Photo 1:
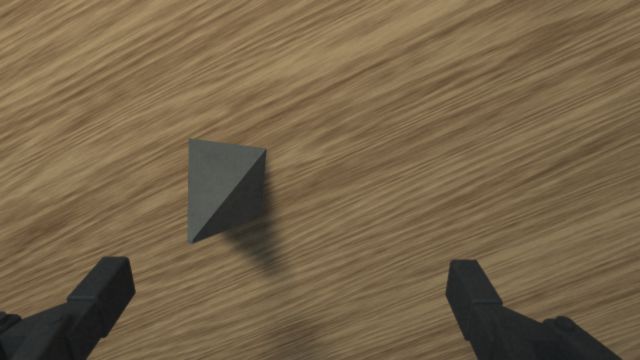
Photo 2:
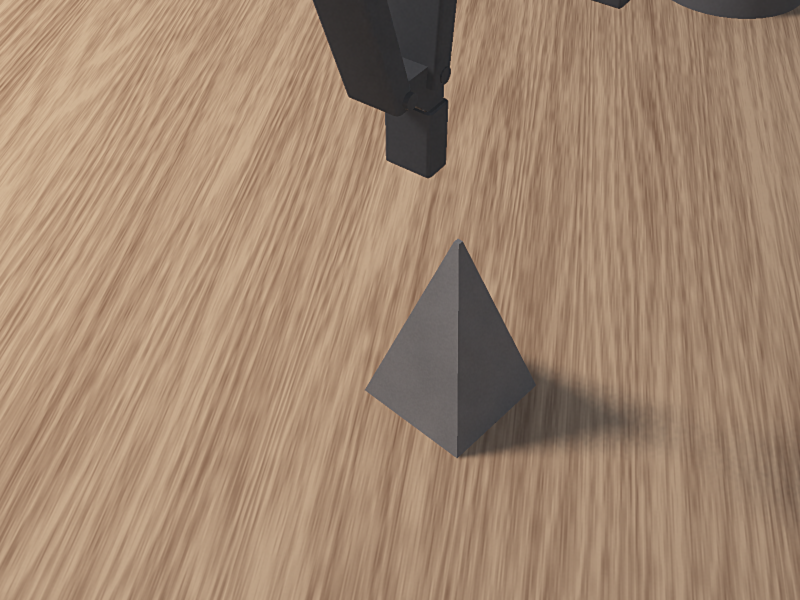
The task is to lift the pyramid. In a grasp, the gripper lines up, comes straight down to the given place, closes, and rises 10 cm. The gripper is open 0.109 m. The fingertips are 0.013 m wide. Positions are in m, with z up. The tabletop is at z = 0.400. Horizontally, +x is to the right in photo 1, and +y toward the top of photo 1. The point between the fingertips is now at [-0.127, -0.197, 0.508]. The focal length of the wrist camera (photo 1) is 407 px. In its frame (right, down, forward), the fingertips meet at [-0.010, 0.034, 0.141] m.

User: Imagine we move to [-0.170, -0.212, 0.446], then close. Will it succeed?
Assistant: Yes
